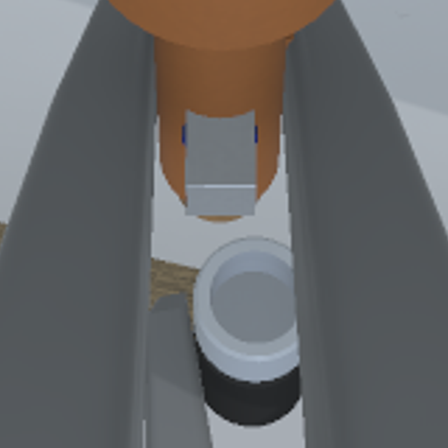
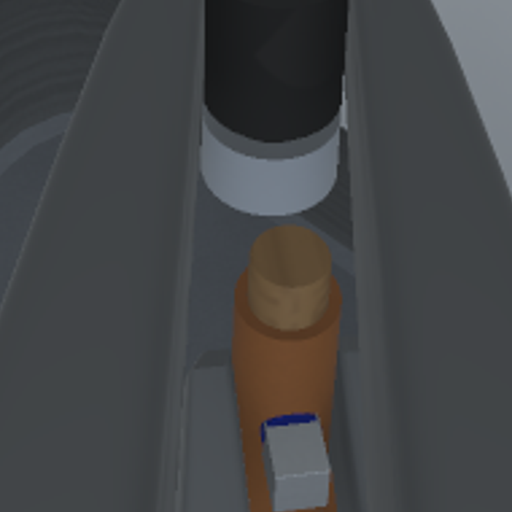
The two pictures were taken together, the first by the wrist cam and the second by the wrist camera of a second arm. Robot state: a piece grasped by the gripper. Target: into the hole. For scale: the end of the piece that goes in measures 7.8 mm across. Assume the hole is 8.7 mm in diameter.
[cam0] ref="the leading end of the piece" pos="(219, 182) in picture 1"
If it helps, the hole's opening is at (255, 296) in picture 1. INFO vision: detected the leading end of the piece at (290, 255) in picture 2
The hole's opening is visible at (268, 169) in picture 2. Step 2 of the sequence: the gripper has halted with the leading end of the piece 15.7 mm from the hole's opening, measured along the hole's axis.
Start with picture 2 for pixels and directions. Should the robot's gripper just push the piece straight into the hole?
No. Tilt the piece's rear end 2 degrees to the near side, pivoting on its tip. Shift the piece 2.4 mm left and 5.4 mm to the near side. Then slide it straight in.
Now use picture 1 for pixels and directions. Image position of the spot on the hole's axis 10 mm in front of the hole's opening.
(258, 258)
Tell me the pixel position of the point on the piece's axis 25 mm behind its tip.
(220, 42)
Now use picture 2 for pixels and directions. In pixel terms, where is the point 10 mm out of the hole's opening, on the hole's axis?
(264, 253)
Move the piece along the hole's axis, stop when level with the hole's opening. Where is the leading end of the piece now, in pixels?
(298, 127)
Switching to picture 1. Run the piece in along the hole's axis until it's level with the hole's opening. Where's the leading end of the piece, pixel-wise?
(218, 246)
